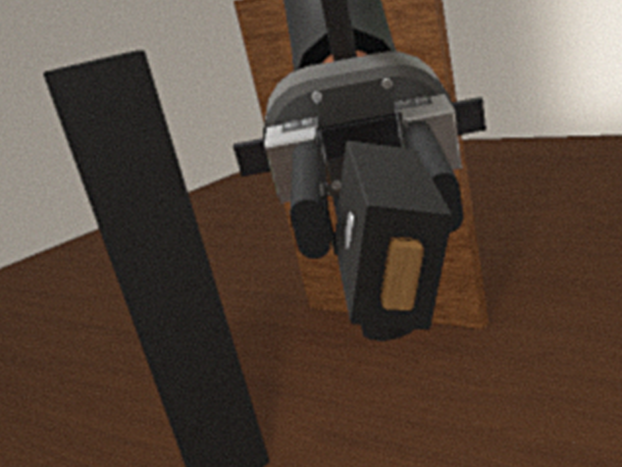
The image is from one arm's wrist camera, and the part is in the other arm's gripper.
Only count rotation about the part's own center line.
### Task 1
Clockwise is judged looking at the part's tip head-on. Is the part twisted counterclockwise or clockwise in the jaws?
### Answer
clockwise

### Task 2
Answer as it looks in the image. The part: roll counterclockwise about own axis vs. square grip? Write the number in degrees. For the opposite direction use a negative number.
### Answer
-18.9

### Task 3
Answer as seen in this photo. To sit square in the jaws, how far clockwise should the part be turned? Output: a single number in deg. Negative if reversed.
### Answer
-18.9

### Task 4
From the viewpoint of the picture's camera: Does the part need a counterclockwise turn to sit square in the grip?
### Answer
yes

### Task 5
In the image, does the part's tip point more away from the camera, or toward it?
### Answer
toward
